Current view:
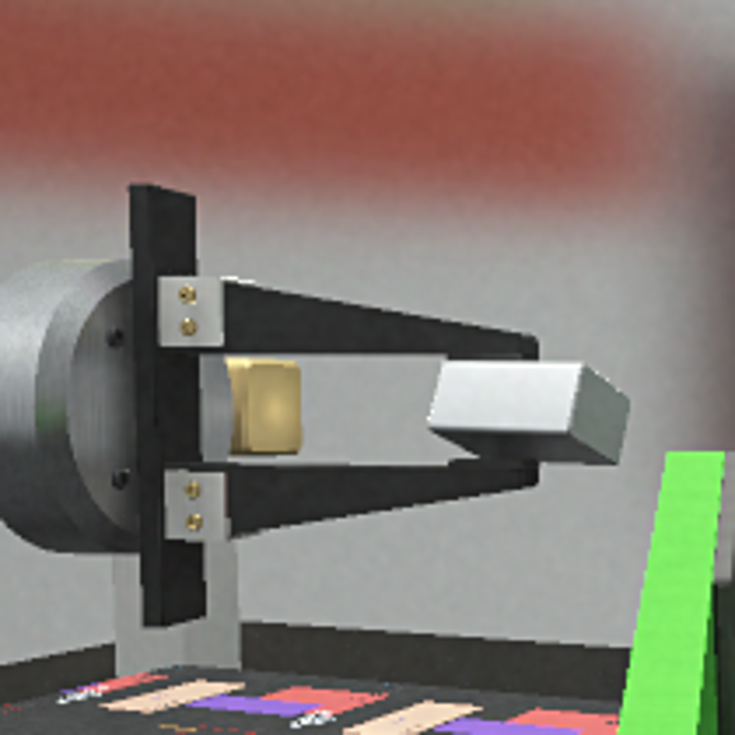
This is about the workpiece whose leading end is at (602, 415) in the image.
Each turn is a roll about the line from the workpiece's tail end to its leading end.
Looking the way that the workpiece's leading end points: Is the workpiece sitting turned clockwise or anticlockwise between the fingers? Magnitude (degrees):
Anticlockwise, 20°
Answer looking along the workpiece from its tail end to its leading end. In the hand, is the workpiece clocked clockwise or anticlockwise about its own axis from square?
Anticlockwise
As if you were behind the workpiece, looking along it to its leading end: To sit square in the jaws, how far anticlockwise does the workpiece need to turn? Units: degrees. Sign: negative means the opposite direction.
-20
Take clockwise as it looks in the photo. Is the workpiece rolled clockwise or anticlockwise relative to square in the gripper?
Clockwise
